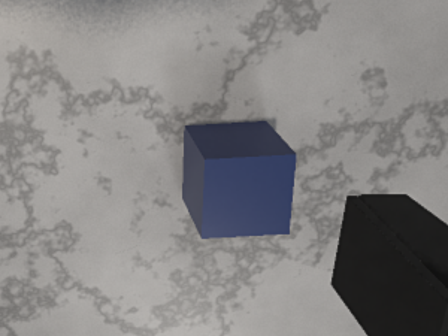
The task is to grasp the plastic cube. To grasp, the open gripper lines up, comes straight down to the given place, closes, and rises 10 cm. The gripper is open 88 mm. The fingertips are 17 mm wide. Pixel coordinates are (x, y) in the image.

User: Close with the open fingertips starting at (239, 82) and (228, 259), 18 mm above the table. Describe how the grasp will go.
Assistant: It's held firmly, and lifts cleanly.
